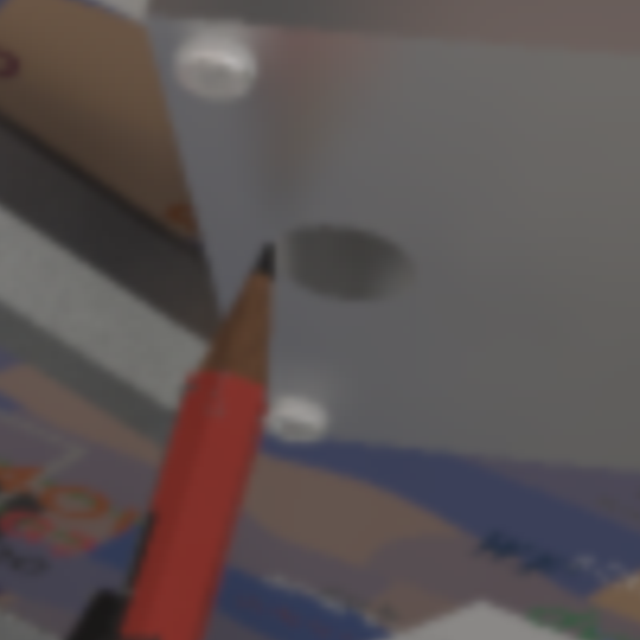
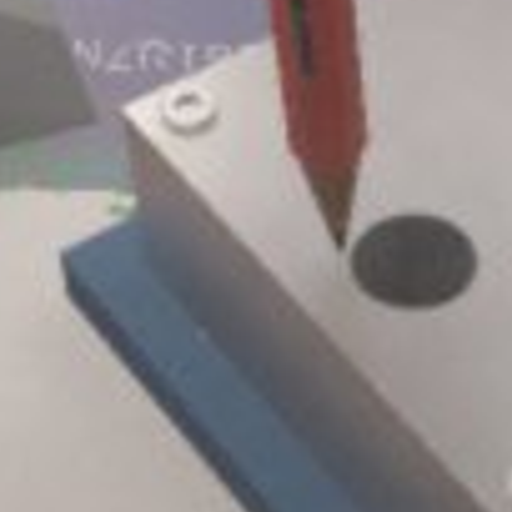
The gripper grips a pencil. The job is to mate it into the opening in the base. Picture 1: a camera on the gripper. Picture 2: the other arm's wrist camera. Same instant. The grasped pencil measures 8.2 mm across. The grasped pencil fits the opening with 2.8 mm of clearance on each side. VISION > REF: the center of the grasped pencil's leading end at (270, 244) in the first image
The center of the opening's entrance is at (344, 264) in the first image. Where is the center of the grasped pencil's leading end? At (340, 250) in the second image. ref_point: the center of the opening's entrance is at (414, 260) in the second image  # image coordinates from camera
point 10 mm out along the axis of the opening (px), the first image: (325, 357)
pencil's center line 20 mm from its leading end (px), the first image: (216, 431)
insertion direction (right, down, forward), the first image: [0.24, -0.75, 0.62]
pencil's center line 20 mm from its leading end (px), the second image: (325, 119)
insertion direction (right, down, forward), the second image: [-0.03, 0.63, 0.78]
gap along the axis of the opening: 1.4 mm
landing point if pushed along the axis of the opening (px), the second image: (341, 258)
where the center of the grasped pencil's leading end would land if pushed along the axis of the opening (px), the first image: (273, 231)
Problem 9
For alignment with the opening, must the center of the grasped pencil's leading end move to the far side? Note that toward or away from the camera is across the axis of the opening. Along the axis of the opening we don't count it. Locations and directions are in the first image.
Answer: yes
